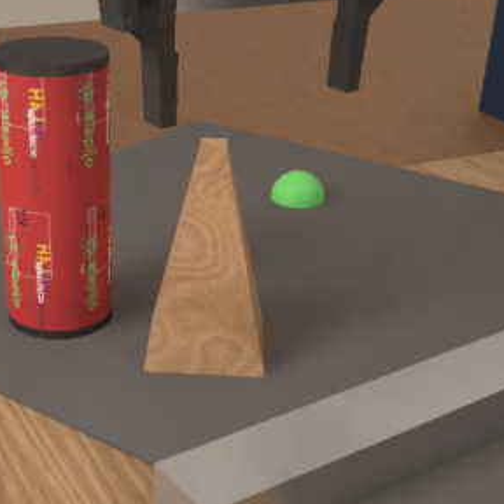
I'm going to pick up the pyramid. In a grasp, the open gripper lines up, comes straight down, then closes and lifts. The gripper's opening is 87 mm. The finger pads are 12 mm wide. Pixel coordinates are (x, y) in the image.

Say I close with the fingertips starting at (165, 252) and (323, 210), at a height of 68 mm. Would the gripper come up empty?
Yes.
